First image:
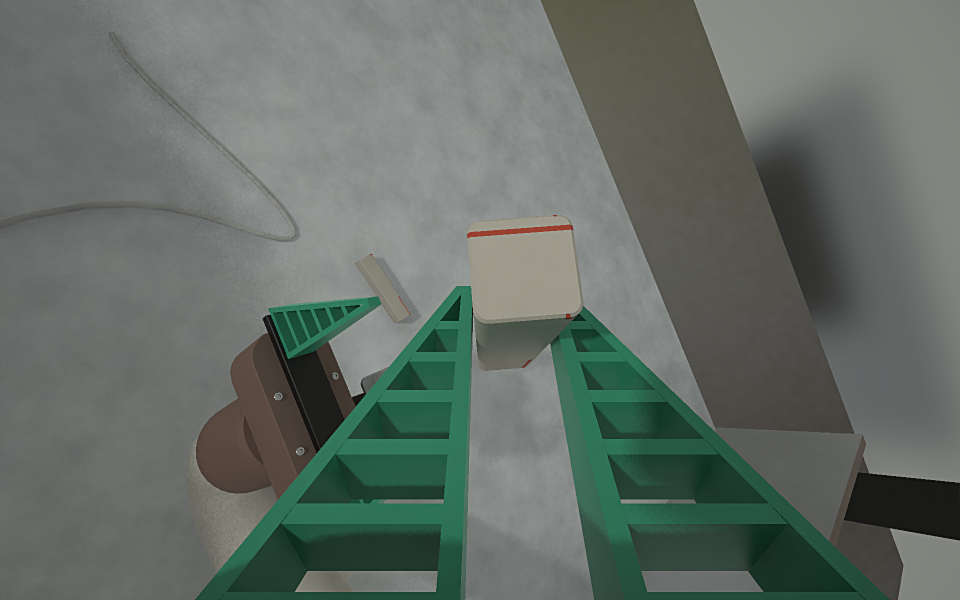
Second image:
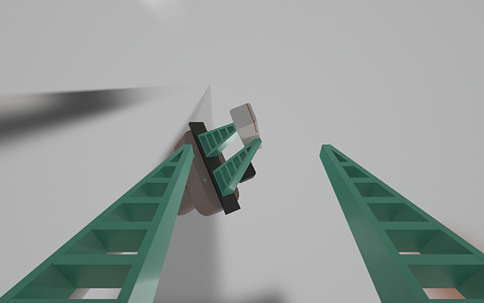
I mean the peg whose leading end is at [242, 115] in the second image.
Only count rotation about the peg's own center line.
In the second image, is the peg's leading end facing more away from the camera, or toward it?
Toward

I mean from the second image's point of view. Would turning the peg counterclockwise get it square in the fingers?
Yes
